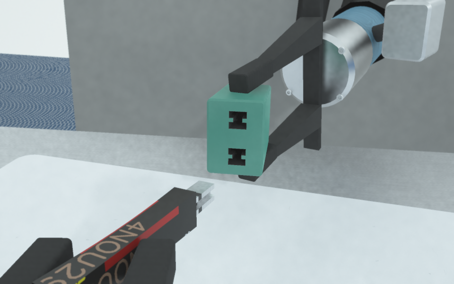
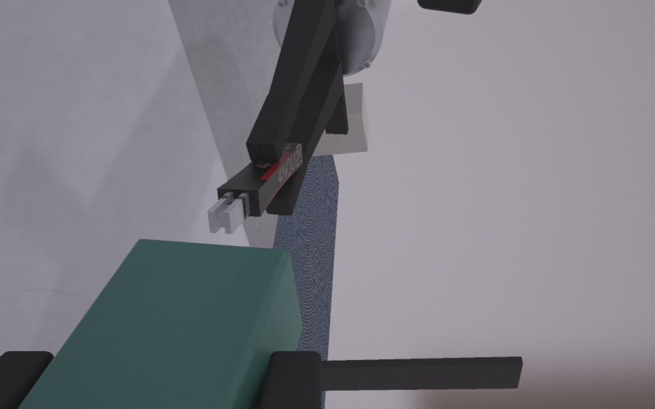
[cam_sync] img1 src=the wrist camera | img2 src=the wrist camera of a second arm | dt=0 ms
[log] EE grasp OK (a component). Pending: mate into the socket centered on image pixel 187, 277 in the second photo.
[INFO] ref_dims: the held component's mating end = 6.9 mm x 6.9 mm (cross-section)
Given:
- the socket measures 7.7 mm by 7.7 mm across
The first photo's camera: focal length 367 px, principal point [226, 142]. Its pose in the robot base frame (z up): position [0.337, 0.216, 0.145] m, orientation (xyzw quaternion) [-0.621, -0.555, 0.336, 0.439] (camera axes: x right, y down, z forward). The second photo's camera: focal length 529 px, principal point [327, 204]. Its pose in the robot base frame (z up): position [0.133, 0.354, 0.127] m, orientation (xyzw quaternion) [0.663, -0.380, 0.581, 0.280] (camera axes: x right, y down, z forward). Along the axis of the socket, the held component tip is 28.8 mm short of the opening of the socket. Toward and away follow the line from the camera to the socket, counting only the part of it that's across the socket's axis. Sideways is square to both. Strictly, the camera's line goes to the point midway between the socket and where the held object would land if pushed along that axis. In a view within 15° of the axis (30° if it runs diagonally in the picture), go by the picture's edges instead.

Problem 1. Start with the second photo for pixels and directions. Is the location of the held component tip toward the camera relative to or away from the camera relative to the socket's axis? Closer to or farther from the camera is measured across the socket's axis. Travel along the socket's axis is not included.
away
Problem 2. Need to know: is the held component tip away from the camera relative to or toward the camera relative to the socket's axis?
away
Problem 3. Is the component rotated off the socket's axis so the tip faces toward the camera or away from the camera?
toward
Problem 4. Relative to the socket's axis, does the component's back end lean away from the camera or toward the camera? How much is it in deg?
away, 15°
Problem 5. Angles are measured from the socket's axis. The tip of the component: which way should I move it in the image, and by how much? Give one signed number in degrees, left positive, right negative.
-8°
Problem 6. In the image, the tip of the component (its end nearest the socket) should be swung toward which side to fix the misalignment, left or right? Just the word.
right
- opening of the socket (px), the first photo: [236, 156]
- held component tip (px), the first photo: [207, 189]
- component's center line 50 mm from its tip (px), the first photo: [120, 258]
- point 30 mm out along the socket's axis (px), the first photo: [226, 181]
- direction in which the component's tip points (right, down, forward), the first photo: [0.43, -0.27, 0.86]
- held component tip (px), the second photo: [219, 223]
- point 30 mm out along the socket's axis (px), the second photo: [231, 199]
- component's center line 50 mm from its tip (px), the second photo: [270, 170]
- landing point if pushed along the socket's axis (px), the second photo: [177, 297]
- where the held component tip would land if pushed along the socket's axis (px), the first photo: [220, 165]
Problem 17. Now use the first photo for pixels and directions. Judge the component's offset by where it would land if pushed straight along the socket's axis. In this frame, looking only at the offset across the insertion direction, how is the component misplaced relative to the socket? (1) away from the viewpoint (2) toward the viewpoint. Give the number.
1
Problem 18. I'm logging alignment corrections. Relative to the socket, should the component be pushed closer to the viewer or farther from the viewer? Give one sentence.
It should be pushed closer to the viewer.
